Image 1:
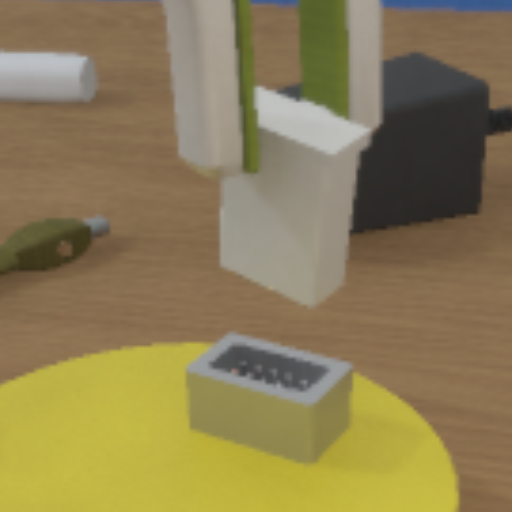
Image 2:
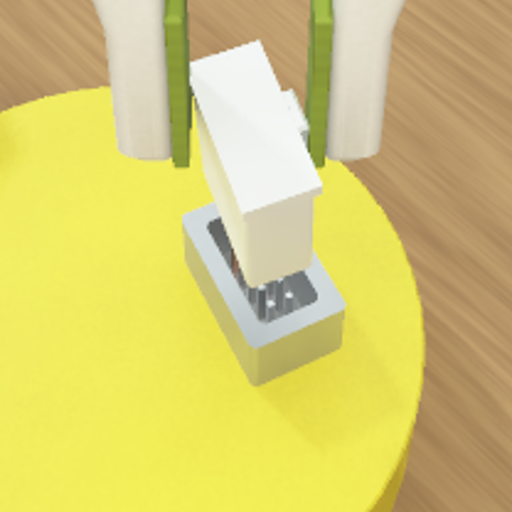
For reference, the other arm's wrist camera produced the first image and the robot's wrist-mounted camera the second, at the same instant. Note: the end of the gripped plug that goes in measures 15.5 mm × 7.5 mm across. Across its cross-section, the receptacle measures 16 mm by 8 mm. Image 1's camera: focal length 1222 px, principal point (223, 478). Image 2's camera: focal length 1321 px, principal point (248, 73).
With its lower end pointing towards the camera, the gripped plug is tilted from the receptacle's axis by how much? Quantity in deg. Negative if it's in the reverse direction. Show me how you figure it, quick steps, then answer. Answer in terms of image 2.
If it were straight, the gripped plug would be seen about 33° from end-on
It's seen about 23° from end-on
Its upper end leans 33 - 23 = 10° nearer to the camera, so its lower end points further from the camera
Answer: -10
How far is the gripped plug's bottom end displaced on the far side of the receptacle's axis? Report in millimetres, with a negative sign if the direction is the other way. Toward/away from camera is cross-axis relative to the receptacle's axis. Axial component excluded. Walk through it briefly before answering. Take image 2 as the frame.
Image 2: lower end at (256, 216), receptacle at (261, 260)
Image 1: lower end at (280, 275), receptacle at (268, 367)
Let g be the gap along the axis, d the offset away from image 2's camera, and s the offset to the right in image 2
s ≈ -0.5 mm
In image 2 it looks 4.8 mm out along the axis: 0.52 g + 0.85 d = 4.8
In image 1 it looks 12.1 mm out along the axis: 0.87 g + 0.42 d + 0.27 s = 12.1
Solving: g = 16.1 mm, d = -4.2 mm
Answer: -4.2
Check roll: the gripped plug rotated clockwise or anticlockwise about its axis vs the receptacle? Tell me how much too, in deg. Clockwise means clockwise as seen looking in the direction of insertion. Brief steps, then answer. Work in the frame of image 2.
Across its lower end, its midline runs from (224, 228) to (288, 205)
Matched to the receptacle, that would run from (226, 231) to (286, 202)
So it's rolled about 6° clockwise
Answer: clockwise, 6°
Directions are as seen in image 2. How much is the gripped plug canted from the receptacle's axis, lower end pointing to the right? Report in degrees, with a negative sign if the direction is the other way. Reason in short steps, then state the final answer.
Lower end at (256, 216)
20 mm back along its center line: (251, 135)
If it were straight, that would be at (255, 105)
The difference has a component of 4.2 px to the left
At about 10.17 px/mm, that's 4.2 / 10.17 = 0.4 mm
Its upper end leans asin(0.4 / 20) = 1° that way, so its lower end points to the right
Answer: 1
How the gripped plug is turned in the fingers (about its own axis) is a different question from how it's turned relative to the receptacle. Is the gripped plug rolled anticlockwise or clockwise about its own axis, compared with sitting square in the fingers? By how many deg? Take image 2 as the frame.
anticlockwise, 20°
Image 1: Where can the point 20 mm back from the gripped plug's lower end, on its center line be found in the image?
(291, 137)
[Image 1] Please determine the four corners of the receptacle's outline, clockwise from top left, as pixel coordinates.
(206, 366), (235, 342), (331, 367), (304, 393)
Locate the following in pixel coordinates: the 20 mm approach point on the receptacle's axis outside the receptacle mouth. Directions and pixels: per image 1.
(265, 236)
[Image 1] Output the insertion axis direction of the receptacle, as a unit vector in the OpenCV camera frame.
[0.04, 0.82, 0.57]
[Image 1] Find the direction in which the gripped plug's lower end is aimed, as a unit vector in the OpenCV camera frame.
[-0.03, 0.72, 0.69]
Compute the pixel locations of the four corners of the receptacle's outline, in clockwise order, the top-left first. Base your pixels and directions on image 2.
(204, 223), (261, 199), (321, 299), (261, 326)
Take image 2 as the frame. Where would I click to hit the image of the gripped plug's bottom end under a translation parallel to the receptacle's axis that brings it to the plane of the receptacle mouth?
(257, 290)
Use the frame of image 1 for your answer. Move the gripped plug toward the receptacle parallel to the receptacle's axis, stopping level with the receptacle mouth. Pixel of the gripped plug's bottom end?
(282, 380)
